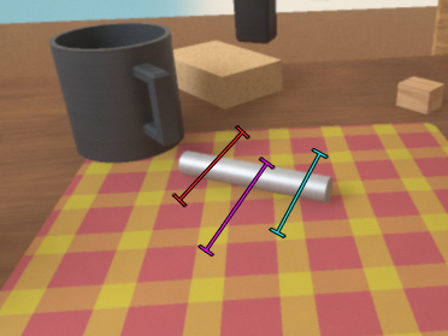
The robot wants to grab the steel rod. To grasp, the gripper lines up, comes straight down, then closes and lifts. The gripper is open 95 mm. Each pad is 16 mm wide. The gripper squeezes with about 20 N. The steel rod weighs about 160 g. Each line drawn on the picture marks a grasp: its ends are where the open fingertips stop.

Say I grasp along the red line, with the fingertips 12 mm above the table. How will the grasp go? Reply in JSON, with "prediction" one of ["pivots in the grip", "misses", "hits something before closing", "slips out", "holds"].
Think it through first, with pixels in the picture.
Open fingertips: (179, 200) and (242, 132)
Way in: clear.
The fingers overlap it by 4 mm from their tips.
They meet a corner or a slope.
That's too steep for friction to hold.
Answer: {"prediction": "slips out"}
